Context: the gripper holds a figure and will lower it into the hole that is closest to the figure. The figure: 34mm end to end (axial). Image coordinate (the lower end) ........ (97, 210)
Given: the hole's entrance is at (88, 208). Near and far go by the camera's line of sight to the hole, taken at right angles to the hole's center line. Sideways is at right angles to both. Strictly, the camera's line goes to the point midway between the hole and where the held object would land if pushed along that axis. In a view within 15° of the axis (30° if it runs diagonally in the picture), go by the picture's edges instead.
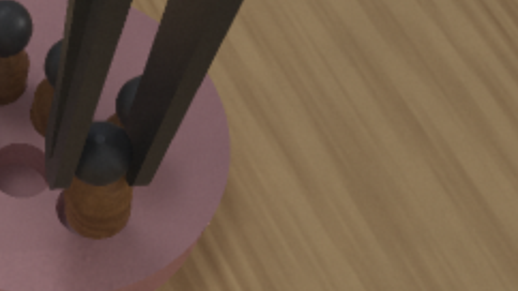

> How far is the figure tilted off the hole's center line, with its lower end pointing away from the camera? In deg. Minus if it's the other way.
8
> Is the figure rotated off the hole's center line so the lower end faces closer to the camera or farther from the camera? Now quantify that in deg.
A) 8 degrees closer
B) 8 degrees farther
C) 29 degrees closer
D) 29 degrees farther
B
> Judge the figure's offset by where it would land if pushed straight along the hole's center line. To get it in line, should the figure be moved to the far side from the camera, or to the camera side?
To the far side from the camera, 1.9 mm.
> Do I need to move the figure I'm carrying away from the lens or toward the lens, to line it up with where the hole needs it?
I need to move it away from the lens.
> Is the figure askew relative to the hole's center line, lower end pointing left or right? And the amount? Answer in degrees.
right, 7 degrees
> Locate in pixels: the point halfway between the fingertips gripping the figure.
(92, 170)
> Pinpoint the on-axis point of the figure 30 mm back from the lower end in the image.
(99, 148)
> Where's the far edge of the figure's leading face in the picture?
(106, 183)
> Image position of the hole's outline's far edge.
(97, 182)
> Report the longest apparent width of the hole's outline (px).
65 px
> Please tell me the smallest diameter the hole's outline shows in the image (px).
56 px
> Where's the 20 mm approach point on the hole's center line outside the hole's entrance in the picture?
(105, 161)
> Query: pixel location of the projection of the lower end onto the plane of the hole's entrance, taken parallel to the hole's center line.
(94, 219)
